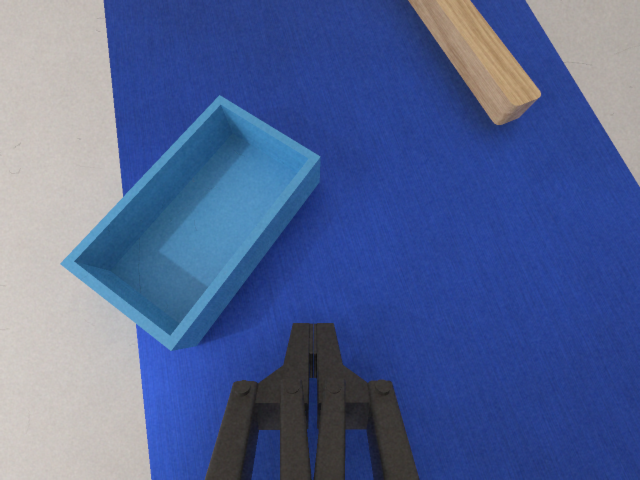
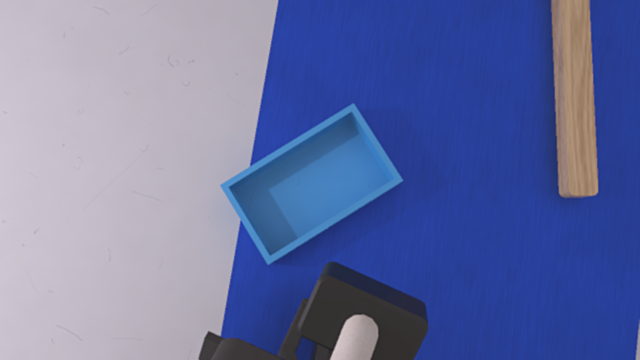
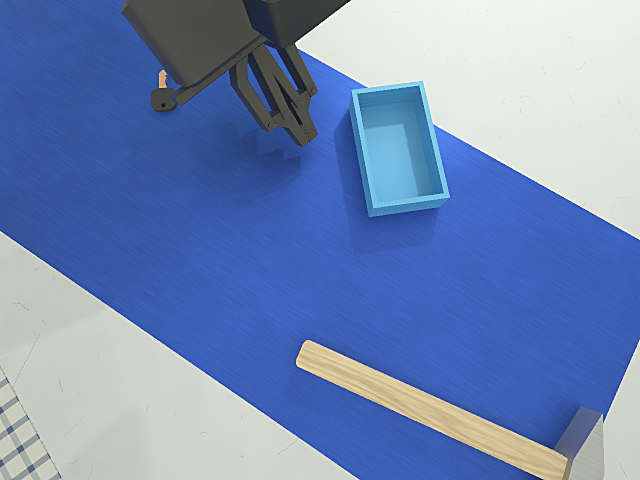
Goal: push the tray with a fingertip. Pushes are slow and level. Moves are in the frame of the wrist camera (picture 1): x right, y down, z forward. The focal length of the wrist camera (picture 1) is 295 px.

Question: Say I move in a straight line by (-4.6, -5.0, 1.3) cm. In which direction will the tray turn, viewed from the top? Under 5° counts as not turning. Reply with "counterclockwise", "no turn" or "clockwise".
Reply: no turn

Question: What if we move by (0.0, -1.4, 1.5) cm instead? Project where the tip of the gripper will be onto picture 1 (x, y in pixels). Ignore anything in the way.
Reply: (314, 294)

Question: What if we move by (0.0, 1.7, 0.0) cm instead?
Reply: (313, 375)

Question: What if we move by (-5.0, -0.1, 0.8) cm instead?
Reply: (201, 327)

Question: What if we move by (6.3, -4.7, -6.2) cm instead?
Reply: (615, 202)
